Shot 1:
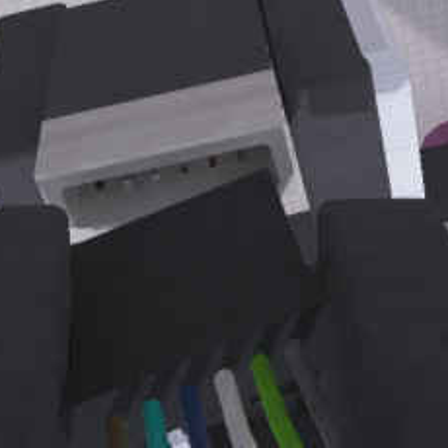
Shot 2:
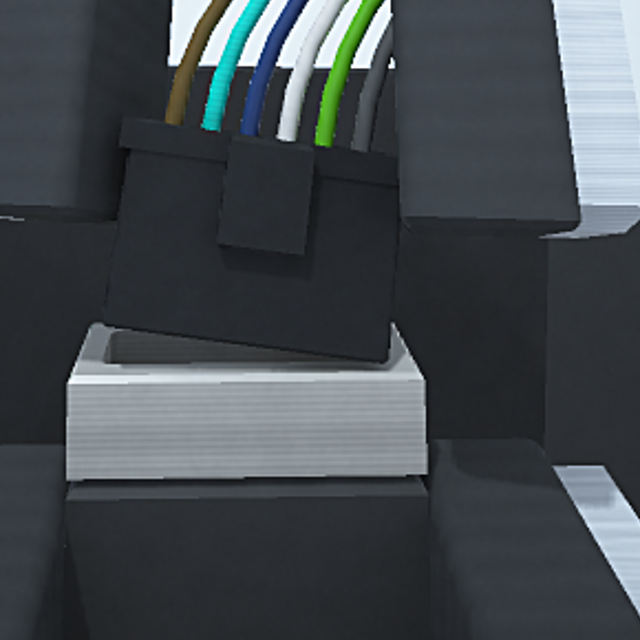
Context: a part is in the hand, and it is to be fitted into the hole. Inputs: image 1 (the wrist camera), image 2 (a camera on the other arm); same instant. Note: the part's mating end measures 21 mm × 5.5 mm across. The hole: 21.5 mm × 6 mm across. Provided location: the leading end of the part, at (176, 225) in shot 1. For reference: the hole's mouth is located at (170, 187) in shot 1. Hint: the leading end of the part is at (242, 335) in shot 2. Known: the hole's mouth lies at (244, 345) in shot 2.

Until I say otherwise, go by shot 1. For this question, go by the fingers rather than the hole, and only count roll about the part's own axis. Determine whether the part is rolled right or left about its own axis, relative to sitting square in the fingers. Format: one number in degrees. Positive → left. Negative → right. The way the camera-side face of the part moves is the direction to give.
16.6

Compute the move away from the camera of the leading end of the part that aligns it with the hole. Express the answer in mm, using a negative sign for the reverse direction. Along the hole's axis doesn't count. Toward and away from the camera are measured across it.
-2.8

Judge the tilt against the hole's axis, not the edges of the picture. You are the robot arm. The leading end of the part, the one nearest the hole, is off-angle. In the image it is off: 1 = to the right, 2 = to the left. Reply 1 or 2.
2

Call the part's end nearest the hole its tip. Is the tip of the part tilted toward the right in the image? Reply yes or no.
no

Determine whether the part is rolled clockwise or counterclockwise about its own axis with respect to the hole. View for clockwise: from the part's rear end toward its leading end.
Counterclockwise

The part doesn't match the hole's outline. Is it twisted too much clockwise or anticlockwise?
anticlockwise

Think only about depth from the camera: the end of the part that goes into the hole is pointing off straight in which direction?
Away from the camera

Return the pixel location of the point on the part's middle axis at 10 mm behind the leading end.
(195, 328)

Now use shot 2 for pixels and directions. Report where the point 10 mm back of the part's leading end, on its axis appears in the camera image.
(260, 195)

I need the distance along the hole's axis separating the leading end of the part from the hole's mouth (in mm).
1.9

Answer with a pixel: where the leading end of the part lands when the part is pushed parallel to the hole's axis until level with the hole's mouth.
(242, 361)

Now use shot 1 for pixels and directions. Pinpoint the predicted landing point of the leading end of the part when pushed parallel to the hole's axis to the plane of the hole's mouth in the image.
(175, 207)
